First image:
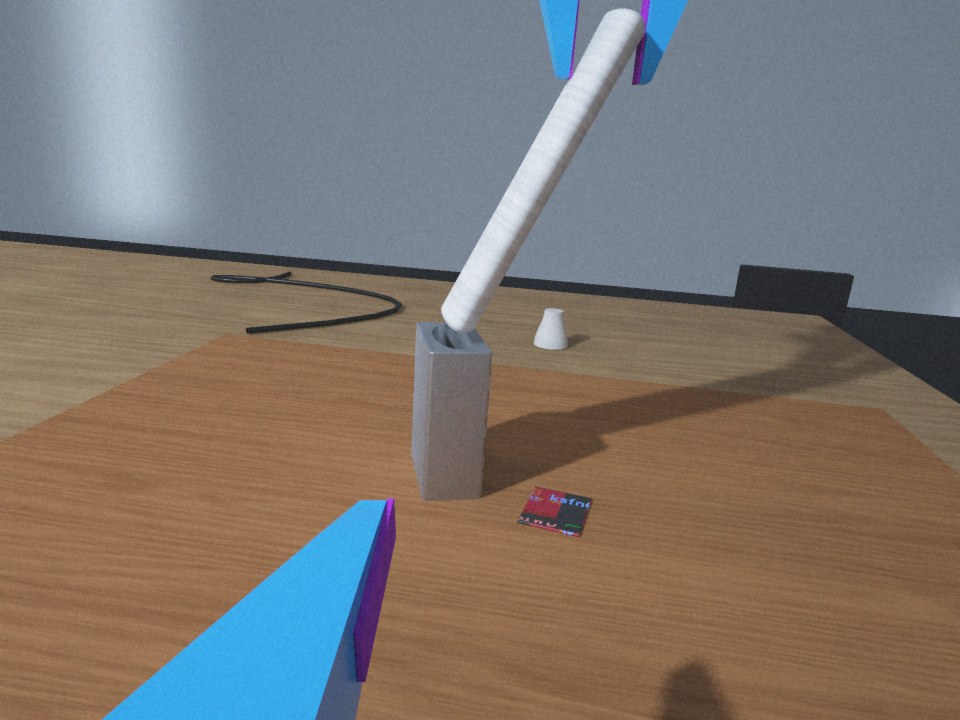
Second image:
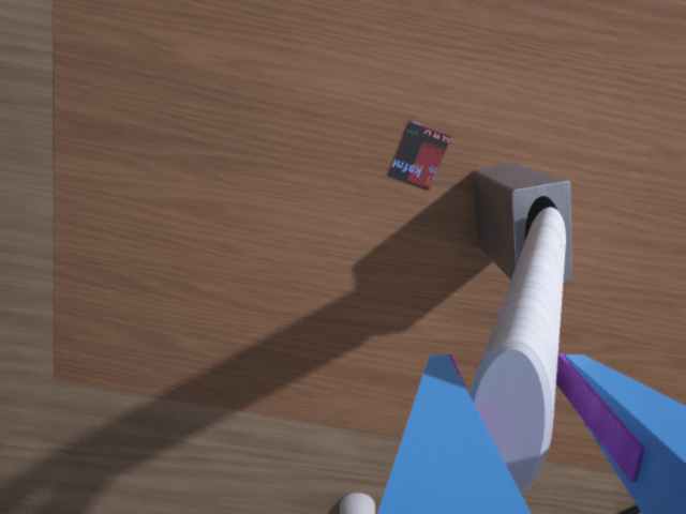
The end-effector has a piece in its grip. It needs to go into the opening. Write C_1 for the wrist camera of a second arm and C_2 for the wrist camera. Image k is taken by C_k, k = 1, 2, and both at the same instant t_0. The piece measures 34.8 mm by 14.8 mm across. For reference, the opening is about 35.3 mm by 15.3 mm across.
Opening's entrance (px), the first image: (452, 336)
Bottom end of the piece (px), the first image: (456, 320)
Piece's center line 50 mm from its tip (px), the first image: (519, 207)
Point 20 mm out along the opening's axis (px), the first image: (454, 286)
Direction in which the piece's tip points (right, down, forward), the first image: [-0.49, 0.83, 0.25]
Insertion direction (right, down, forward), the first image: [-0.07, 0.95, 0.30]
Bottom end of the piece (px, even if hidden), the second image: (544, 248)
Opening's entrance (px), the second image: (543, 237)
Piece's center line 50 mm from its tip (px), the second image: (536, 290)
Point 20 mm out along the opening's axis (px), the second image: (565, 251)
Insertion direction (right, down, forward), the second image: [0.00, -0.32, 0.95]
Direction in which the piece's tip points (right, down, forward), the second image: [0.43, -0.28, 0.86]
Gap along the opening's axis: 5.8 mm
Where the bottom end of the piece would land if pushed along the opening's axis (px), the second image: (539, 244)
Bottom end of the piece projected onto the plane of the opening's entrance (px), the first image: (455, 334)
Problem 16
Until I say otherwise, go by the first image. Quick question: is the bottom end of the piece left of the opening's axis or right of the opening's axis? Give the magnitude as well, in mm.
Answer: Right, 1.2 mm
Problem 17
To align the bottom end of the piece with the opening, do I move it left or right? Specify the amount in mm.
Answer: Left, 1.2 mm
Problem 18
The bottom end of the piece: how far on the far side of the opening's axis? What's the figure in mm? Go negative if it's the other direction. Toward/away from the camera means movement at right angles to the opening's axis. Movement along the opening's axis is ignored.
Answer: 3.3
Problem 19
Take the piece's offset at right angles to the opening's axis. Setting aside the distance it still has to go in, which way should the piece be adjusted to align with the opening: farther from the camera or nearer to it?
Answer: Nearer
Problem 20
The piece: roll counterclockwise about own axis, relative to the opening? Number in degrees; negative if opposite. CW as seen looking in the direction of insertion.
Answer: -10
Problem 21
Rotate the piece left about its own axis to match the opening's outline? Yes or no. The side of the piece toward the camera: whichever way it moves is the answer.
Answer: No
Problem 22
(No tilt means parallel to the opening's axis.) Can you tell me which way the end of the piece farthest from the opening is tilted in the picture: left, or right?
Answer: Right
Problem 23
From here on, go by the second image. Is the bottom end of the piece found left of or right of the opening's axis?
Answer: Left
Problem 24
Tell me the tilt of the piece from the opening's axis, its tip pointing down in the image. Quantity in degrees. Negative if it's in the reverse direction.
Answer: 0
